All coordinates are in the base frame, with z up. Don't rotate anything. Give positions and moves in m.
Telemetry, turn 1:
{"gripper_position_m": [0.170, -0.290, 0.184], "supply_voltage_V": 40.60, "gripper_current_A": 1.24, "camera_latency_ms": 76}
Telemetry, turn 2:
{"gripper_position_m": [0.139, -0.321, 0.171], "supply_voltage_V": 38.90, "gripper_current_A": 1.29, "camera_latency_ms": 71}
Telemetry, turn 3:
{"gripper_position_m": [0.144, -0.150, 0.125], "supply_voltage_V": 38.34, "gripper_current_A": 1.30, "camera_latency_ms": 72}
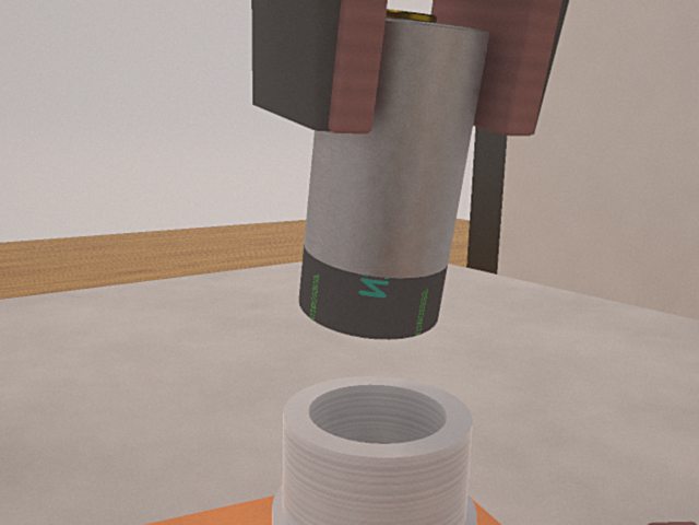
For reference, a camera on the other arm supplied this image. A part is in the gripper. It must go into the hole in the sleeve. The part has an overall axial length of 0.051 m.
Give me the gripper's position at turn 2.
[0.139, -0.321, 0.171]
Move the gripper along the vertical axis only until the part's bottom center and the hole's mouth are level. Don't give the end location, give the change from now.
[0.000, 0.000, -0.020]
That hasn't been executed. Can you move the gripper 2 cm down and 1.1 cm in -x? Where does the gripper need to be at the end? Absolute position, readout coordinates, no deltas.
[0.133, -0.150, 0.105]
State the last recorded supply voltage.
38.34 V
